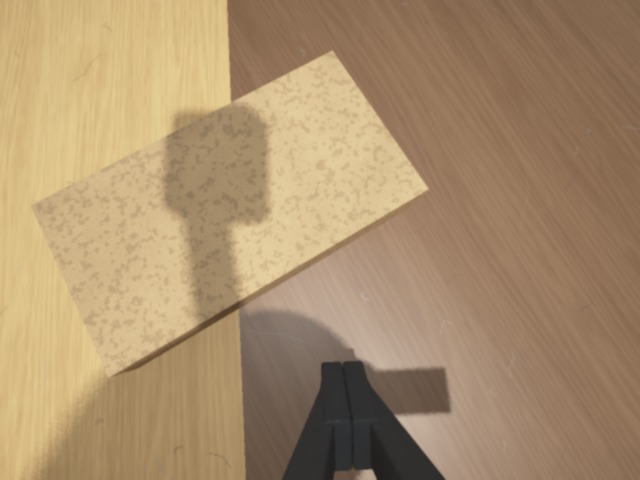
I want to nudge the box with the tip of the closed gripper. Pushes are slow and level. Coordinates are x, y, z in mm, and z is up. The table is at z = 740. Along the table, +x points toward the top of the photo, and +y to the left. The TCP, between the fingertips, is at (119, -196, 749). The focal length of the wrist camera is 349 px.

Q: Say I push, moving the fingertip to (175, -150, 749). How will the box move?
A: It slides, and turns clockwise by about 15° (seen from above).

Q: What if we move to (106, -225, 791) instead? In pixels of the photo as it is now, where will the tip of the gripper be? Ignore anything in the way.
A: (455, 457)
